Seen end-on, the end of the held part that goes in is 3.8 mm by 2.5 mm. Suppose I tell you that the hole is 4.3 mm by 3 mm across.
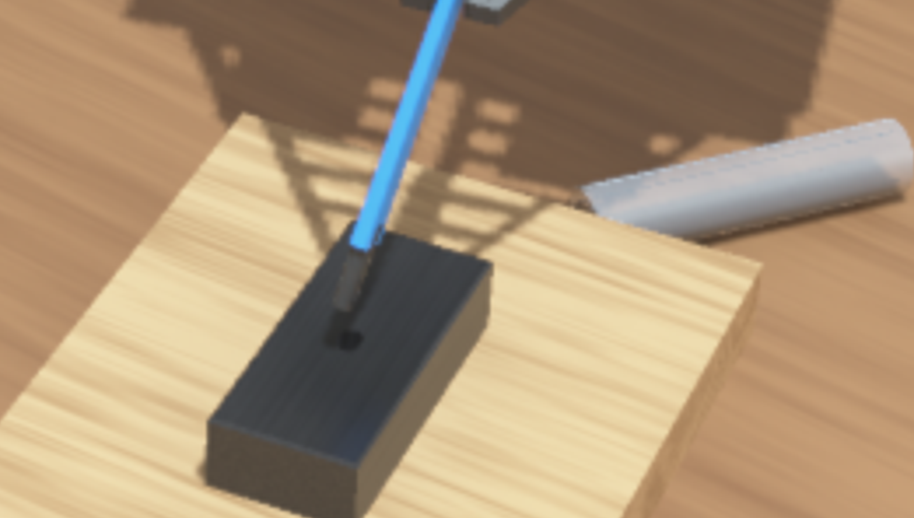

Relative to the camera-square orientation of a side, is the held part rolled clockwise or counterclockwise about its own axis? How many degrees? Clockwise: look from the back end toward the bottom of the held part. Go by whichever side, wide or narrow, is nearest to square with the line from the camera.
Hard to tell from this view: probably between 37 degrees clockwise and 6 degrees counterclockwise. A closer look or another angle would help.

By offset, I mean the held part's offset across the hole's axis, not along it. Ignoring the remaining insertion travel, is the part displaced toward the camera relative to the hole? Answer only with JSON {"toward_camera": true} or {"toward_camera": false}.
{"toward_camera": true}

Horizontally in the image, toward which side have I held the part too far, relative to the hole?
The left.

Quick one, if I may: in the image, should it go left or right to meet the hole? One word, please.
right

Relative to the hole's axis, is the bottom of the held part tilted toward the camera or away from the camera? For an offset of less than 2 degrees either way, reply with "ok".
toward

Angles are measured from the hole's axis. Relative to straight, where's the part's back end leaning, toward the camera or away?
It's leaning away from the camera.

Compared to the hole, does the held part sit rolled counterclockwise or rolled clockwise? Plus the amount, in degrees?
Hard to tell from this view: probably between 18 degrees clockwise and 25 degrees counterclockwise. A closer look or another angle would help.
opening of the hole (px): [349, 340]
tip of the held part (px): [342, 306]
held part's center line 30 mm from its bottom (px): [421, 82]
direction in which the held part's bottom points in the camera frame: [-0.31, 0.90, 0.29]
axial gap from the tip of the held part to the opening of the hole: 7.2 mm
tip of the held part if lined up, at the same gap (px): [351, 296]
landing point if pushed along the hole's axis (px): [340, 350]
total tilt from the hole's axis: 27 degrees
